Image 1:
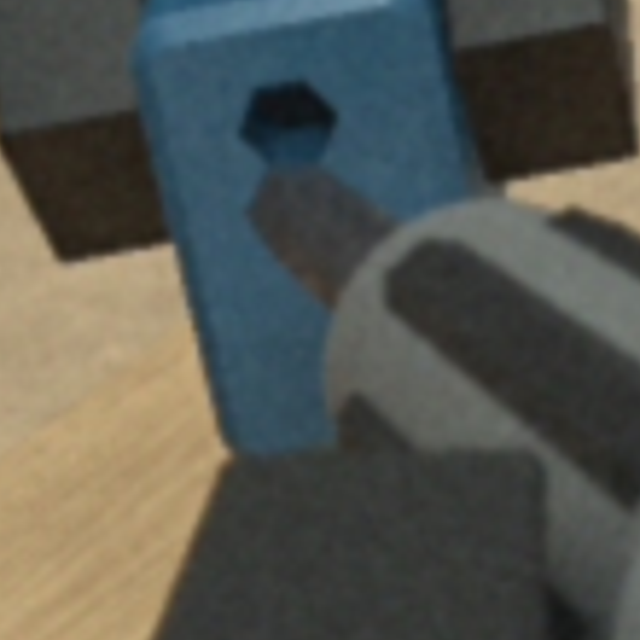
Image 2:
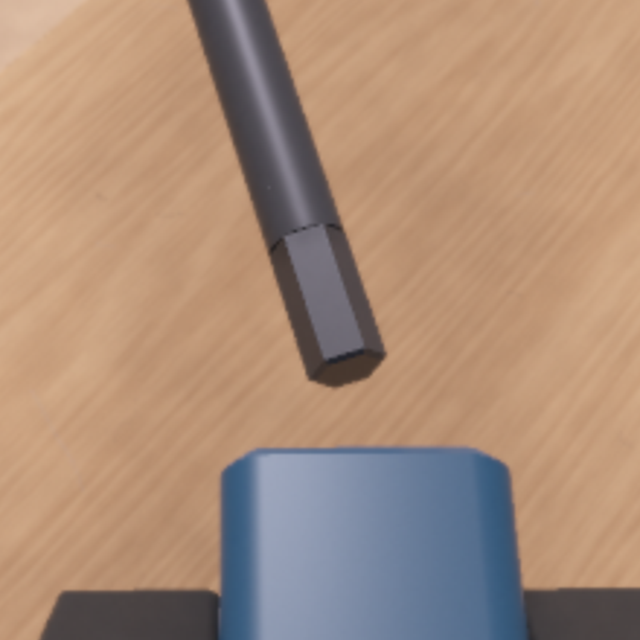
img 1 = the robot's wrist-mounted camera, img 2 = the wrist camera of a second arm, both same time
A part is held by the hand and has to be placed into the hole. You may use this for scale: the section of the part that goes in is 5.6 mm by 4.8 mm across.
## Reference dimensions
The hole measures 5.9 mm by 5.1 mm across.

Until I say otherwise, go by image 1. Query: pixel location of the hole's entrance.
(288, 124)
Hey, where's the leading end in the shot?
(293, 208)
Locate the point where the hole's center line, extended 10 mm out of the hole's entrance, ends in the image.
(278, 186)
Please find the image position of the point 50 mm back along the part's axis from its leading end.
(495, 370)
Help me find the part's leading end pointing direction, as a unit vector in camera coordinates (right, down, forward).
[-0.25, -0.07, 0.97]
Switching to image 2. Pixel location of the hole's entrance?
(366, 499)
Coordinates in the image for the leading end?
(349, 371)
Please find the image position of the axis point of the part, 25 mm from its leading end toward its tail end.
(249, 70)
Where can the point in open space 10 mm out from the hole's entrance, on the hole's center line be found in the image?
(359, 370)
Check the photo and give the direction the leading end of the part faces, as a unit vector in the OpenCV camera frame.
[0.26, 0.88, -0.39]
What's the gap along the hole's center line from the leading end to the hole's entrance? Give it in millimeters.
10.7 mm
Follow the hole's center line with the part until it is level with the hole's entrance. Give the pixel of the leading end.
(355, 508)
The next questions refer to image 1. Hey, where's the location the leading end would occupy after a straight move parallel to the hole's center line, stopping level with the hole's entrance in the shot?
(303, 140)
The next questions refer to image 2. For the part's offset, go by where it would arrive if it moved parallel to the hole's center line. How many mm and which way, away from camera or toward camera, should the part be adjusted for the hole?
1.1 mm toward the camera.
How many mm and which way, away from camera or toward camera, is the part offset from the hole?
1.1 mm away from the camera.
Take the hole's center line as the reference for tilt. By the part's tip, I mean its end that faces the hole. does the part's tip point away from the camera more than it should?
yes
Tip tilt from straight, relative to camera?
11.9° away from the camera.
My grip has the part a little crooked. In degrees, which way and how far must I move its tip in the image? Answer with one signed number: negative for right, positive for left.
14.3°
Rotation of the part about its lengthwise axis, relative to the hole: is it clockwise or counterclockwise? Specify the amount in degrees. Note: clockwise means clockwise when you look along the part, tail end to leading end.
clockwise, 10.0°
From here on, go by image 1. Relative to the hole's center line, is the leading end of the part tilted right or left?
left
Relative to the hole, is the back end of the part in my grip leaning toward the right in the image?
Yes
